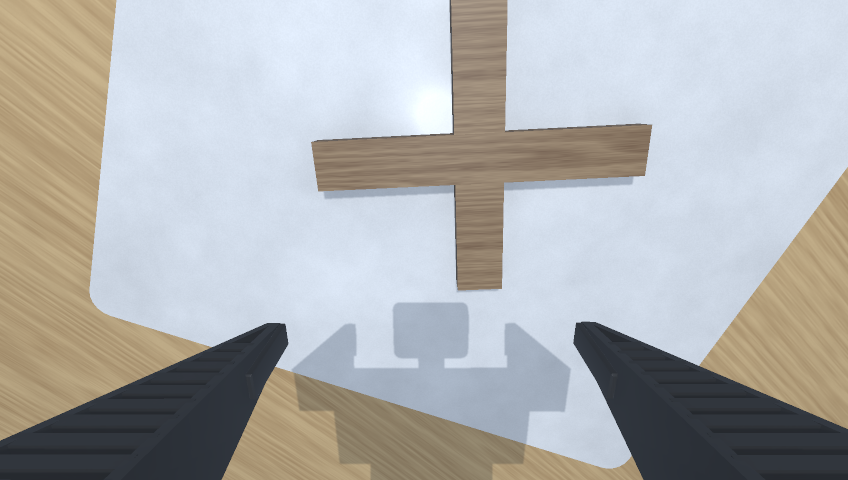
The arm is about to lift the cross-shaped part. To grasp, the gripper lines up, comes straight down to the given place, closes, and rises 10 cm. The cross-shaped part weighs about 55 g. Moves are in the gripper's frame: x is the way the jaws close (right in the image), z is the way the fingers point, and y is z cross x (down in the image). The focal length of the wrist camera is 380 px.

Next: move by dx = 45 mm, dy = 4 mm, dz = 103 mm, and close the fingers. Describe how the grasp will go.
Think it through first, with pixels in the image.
Open fingertips: [434, 235] and [587, 234]
Their height above the table: 7 mm
Way in: clear.
The fingers overlap it by 6 mm from their tips.
Width at the pads: 26 mm
Once gripped, the pads press on it about 10° from head-on.
Weight: about 55 g
Center of mass: [478, 157], 42 mm horizontally from the middle of where it's gripped
The pads can hold that.
Answer: It's held firmly, and lifts cleanly.

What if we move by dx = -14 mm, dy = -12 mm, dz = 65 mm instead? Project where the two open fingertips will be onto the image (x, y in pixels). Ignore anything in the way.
[303, 227] and [492, 226]

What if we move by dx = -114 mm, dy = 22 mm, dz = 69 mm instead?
[113, 294] and [284, 293]
